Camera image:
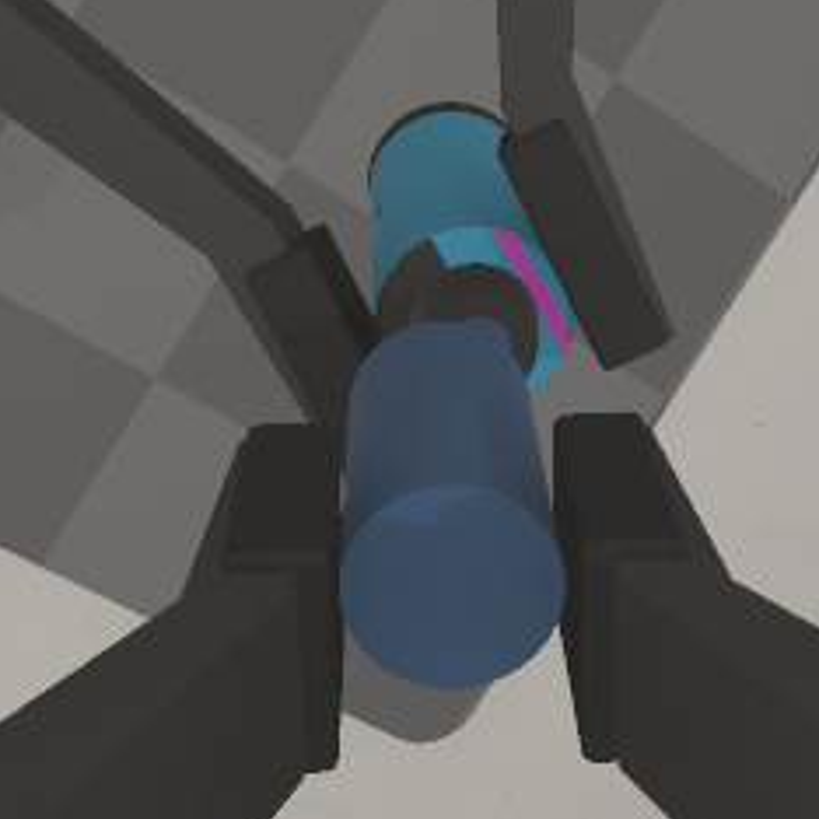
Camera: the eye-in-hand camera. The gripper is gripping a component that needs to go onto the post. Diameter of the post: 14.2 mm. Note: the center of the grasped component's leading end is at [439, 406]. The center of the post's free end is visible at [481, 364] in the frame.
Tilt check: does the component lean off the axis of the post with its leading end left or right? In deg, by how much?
right, 1°

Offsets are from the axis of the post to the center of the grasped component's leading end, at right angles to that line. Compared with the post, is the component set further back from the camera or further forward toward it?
Further back

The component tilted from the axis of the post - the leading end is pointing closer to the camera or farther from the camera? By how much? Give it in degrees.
farther, 2°

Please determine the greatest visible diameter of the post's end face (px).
41 px

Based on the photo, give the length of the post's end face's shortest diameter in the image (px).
37 px

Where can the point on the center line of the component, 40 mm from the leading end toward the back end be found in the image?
[451, 580]

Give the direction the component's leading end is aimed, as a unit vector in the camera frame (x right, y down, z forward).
[-0.02, -0.34, 0.94]

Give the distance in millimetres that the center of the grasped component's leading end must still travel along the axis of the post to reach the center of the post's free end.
5.9 mm

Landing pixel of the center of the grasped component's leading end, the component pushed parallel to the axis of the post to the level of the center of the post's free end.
[437, 384]

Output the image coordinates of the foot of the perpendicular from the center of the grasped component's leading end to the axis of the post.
[485, 385]
